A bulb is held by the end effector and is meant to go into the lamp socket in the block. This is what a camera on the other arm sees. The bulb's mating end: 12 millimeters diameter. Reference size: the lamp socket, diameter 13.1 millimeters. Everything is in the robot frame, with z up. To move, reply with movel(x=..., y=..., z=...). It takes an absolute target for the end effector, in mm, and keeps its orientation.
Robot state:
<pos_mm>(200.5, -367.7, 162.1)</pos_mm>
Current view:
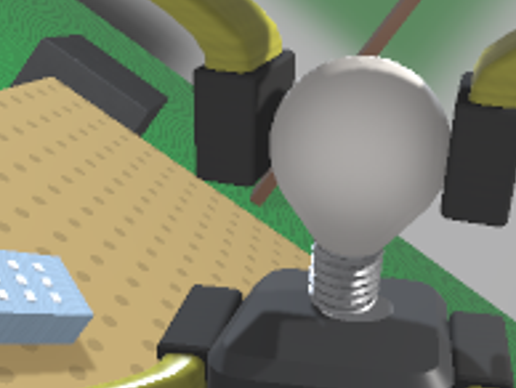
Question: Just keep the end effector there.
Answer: movel(x=200.5, y=-367.7, z=162.1)
